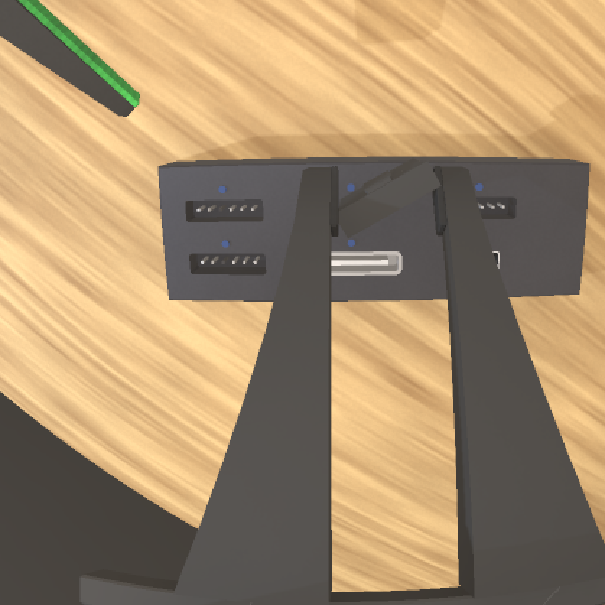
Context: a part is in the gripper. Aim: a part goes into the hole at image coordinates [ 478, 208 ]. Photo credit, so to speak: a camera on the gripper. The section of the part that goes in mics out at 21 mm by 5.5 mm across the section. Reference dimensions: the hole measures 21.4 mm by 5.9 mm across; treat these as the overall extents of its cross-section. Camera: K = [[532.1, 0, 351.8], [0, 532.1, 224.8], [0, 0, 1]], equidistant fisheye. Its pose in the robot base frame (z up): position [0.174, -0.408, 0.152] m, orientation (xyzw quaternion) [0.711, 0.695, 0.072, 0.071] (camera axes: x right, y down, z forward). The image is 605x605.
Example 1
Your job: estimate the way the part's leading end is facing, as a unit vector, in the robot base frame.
[0.00, 0.00, -1.00]
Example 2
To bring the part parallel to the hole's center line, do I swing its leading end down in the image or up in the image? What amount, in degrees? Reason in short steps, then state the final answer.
Leading end at (382,188)
10 mm back along its center line: (384,194)
If it were straight, that would be at (384,194)
The difference has a component of 0.0 px down in the image
At about 4.43 px/mm, that's 0.0 / 4.43 = 0.0 mm
Its rear end leans asin(0.0 / 10) = 0° that way
So: 0°
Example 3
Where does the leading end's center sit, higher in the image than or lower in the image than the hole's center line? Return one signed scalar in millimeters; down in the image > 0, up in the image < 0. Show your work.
Leading end at (382,188), hole at (478,208)
Gap along the axis ≈ 9.1 mm
Pushed straight in, it lands at (380,183)
Its miss has a component of 24.6 px up in the image
Scale that way ≈ 3.78 px/mm
Offset = 24.6 / 3.78 = 6.5 mm
So: -6.5
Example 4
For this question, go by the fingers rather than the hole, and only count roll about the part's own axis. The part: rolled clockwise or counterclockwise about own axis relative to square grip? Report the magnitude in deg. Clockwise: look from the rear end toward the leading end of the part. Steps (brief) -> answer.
Across its leading end, its midline runs from (344,209) to (419,166)
Square in the fingers, that would run from (338,188) to (425,187)
So it's rolled about 30° counterclockwise
So: Counterclockwise, 30°
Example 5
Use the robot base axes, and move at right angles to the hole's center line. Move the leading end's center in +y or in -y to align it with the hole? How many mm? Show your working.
Move right ≈ 26.3 mm, along [0.02, 1.00, 0.00]
Move down in the image ≈ 6.5 mm, along [1.00, -0.02, 0.00]
y: 26.3 × 1.0 + 6.5 × -0.02 = 26.2 mm
So: +y, 26.2 mm
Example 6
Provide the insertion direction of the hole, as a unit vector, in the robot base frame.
[0.00, 0.00, -1.00]
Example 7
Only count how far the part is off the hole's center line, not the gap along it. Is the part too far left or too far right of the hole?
left
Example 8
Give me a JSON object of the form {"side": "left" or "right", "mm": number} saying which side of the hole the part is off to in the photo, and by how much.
{"side": "left", "mm": 26.3}
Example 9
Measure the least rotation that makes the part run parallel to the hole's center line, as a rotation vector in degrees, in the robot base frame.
[0, 0, 0]
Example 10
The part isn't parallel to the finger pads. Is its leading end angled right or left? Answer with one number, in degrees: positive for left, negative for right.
0
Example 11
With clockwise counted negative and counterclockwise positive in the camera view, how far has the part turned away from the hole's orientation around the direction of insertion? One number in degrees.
+30°
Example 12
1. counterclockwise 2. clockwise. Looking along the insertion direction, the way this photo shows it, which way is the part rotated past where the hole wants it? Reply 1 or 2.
1
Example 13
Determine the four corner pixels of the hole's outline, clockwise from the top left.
(439,197), (516,197), (515,219), (438,219)
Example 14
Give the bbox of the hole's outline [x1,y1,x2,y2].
[438, 197, 516, 219]
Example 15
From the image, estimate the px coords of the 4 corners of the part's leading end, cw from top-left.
(338,199), (414,156), (425,176), (350,219)
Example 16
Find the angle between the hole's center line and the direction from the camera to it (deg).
17°
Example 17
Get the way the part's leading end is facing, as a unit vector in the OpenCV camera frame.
[0.00, -0.20, 0.98]
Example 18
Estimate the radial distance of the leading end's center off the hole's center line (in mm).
27.1 mm
